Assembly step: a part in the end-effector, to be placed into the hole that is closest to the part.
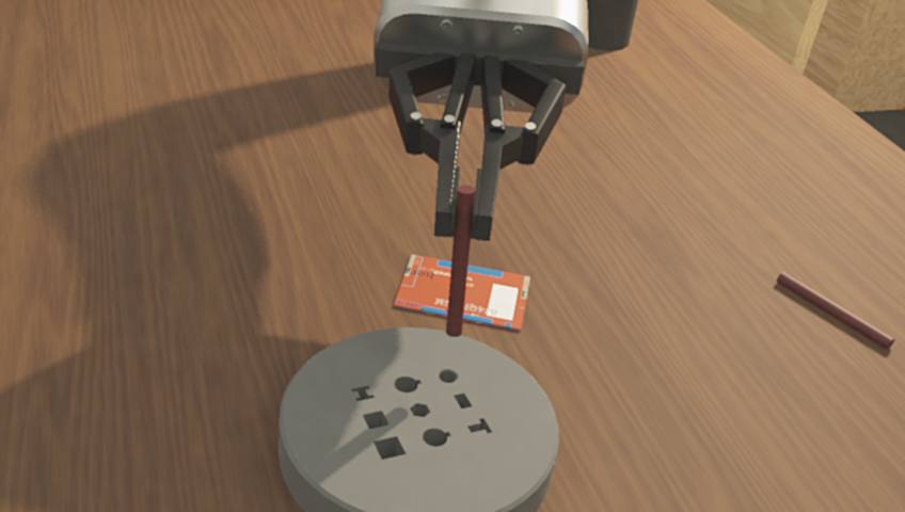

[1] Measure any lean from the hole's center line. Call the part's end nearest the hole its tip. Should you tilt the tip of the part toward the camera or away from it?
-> away

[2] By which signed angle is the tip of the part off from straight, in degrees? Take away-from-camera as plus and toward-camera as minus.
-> -2.9°

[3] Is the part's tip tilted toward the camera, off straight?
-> Yes.

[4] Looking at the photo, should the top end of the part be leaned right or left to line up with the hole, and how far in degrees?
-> Right, 2.8°

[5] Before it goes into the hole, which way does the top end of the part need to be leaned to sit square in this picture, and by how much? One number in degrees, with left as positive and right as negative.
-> -2.8°

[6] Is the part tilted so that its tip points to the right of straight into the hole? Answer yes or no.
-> yes
